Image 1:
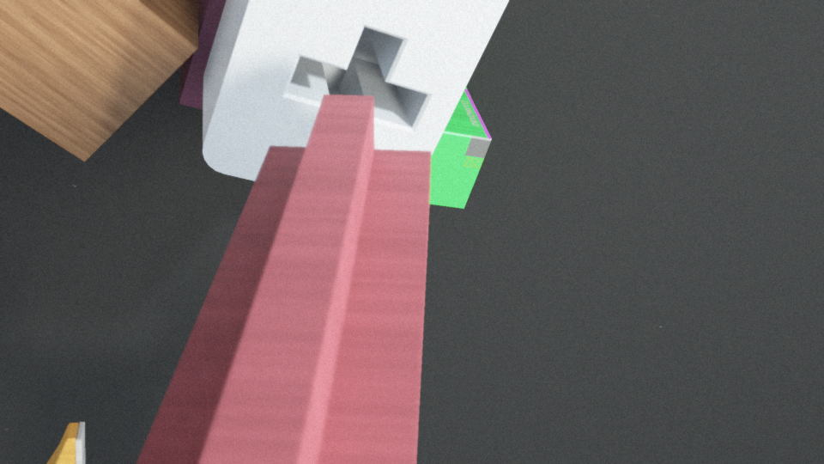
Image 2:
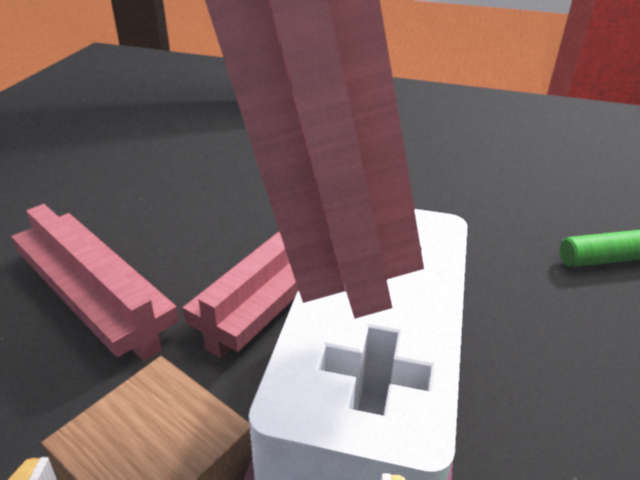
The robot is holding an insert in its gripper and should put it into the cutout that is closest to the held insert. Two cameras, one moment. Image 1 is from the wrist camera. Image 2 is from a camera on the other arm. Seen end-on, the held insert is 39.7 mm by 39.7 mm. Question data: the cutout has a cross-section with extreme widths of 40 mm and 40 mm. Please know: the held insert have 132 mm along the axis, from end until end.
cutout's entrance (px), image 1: (358, 95)
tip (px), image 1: (351, 169)
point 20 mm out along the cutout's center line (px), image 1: (369, 131)
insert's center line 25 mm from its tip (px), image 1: (339, 222)
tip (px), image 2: (359, 275)
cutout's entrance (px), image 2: (375, 366)
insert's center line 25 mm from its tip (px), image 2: (343, 210)
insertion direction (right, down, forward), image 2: [-0.02, 0.80, 0.59]
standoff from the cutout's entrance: 4.1 cm
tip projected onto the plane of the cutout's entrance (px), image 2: (353, 363)
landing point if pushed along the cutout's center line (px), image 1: (331, 89)

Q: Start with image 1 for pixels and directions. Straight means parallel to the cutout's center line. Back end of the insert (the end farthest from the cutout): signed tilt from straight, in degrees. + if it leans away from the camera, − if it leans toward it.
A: -9°

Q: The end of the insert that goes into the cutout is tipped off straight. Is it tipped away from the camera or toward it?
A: away

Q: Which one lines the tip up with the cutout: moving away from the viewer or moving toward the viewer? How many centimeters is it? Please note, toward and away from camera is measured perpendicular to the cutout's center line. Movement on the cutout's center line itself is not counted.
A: 0.4 cm away

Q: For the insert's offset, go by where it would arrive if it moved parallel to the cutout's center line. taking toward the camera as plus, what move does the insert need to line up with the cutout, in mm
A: -4 mm

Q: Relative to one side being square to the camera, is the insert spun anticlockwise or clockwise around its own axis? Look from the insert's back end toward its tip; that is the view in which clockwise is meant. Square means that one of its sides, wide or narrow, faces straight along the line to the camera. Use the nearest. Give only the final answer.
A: anticlockwise

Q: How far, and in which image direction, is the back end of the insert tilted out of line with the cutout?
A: 12° to the left

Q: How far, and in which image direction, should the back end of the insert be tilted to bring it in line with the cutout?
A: 12° to the right

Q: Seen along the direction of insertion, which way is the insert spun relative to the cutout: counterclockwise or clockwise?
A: It's spun counterclockwise.

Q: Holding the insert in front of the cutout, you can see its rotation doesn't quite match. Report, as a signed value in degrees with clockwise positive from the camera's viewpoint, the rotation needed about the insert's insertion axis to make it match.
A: +22 degrees

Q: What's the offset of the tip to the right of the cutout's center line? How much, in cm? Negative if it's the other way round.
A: -0.7

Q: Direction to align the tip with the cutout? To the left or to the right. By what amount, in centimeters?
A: 0.7 cm right
